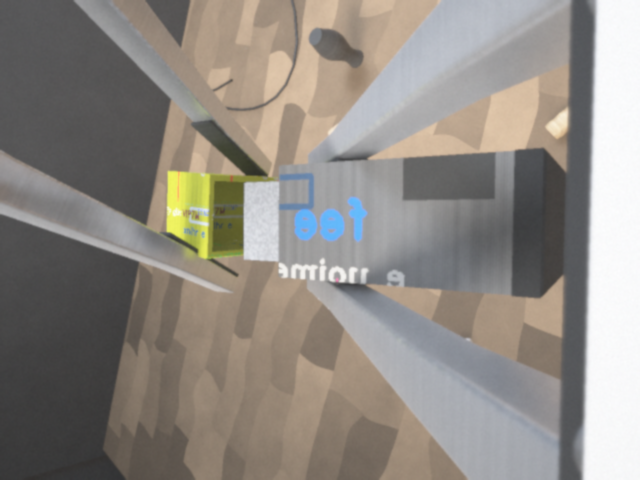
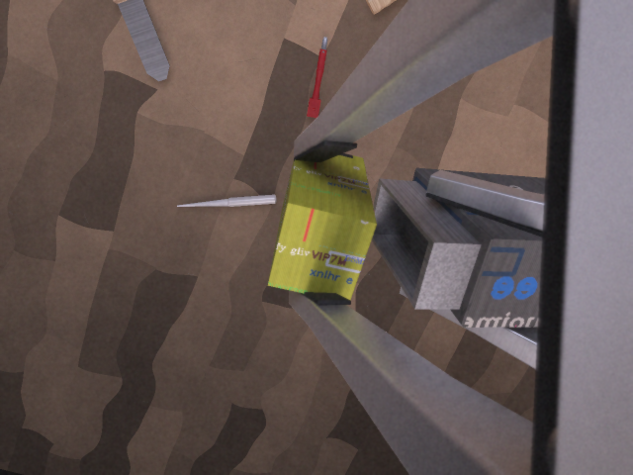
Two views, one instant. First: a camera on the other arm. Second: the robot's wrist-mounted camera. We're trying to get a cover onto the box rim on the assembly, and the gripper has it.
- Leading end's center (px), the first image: (271, 215)
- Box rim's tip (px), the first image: (290, 221)
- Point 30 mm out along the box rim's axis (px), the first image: (223, 221)
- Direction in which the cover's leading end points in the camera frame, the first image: [0.73, 0.13, -0.67]
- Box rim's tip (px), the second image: (395, 237)
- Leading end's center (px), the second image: (357, 222)
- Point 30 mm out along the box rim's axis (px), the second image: (307, 233)
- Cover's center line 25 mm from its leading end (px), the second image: (284, 205)
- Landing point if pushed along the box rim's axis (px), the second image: (391, 224)
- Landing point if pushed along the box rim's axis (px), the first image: (299, 215)
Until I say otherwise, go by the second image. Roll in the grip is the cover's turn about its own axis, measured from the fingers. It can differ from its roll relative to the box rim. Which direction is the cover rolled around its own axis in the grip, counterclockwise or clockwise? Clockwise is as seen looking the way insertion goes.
Clockwise
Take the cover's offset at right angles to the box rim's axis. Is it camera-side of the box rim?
No.
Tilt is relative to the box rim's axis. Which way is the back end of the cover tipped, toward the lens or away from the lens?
Away from the lens
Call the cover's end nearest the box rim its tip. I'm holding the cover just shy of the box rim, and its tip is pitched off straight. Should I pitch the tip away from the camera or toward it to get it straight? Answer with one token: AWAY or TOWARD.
AWAY
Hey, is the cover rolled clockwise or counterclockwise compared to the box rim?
Clockwise
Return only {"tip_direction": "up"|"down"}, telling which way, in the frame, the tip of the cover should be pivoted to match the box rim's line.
{"tip_direction": "up"}
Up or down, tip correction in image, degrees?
Up 10°
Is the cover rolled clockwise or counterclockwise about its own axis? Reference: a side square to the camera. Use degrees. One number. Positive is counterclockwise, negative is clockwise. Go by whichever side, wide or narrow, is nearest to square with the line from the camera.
-25
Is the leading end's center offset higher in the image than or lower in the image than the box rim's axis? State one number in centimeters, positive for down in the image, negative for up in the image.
-0.42
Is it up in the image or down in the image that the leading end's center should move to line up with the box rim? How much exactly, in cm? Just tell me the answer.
Down, 0.42 cm
